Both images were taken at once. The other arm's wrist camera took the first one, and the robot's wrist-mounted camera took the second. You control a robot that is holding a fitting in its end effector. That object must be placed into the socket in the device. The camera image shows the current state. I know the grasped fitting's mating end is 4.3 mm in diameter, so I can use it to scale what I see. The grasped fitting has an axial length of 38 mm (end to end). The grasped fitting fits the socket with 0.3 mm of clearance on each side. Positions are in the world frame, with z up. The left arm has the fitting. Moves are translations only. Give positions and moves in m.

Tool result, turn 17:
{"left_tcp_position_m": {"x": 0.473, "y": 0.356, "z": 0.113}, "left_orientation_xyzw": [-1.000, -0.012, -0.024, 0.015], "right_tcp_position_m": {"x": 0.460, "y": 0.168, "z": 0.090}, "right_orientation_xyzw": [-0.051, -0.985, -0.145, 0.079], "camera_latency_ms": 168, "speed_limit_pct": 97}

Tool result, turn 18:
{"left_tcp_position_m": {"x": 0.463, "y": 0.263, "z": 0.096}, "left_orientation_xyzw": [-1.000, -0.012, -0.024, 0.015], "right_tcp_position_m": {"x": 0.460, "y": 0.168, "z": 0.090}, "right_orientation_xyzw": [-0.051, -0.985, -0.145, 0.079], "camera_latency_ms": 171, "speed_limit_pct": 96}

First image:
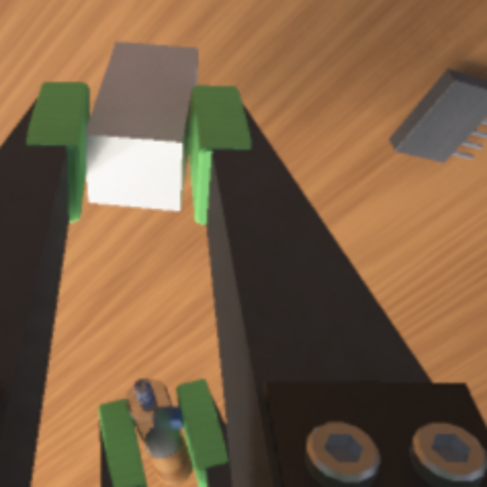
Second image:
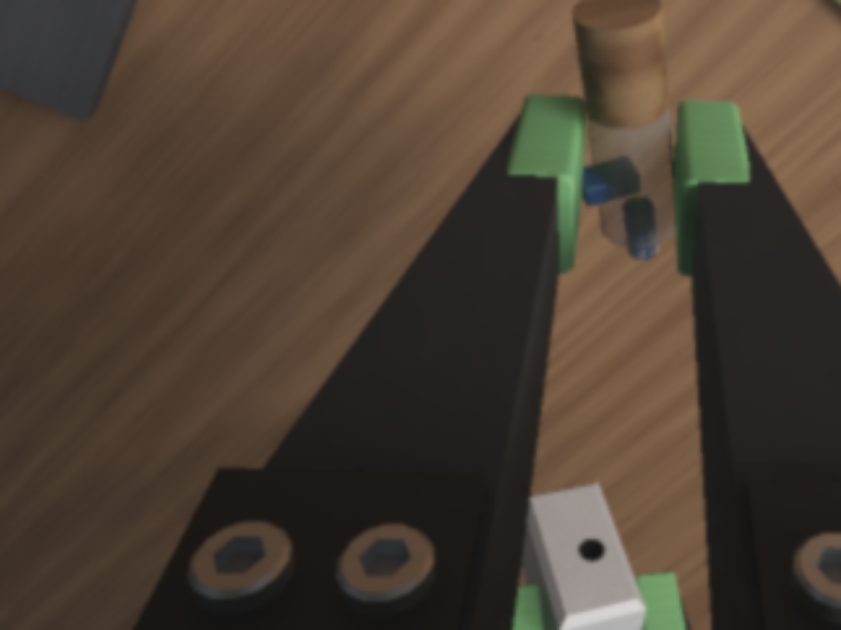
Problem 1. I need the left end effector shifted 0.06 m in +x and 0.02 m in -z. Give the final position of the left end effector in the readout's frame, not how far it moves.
{"x": 0.523, "y": 0.263, "z": 0.076}

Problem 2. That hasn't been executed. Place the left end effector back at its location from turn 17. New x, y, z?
{"x": 0.473, "y": 0.356, "z": 0.113}
